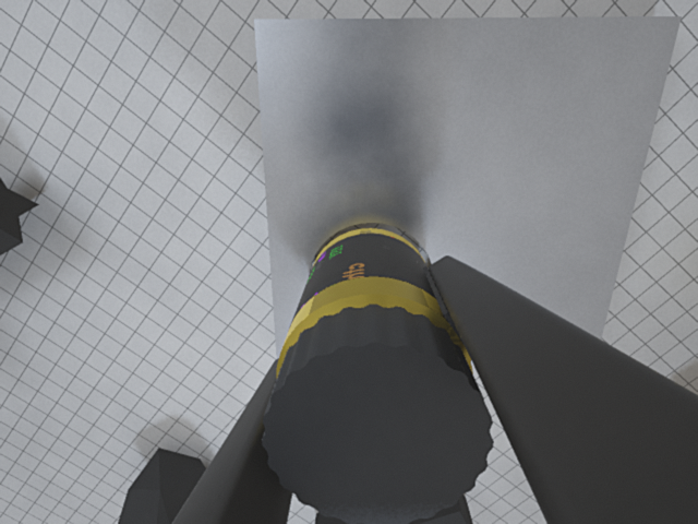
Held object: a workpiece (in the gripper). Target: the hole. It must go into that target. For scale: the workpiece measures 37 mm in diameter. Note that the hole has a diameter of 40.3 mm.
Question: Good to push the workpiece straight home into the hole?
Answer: Yes. It's lined up and straight, so guide it straight in.
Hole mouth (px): [371, 284]
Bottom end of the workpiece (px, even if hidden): [369, 283]
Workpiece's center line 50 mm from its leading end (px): [373, 389]
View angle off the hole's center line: 22.9°
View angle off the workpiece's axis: 22.8°
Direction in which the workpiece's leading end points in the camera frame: [0.04, -0.31, 0.95]
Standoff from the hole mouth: 2 mm
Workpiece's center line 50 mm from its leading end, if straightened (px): [373, 389]
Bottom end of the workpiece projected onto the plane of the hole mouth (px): [369, 281]
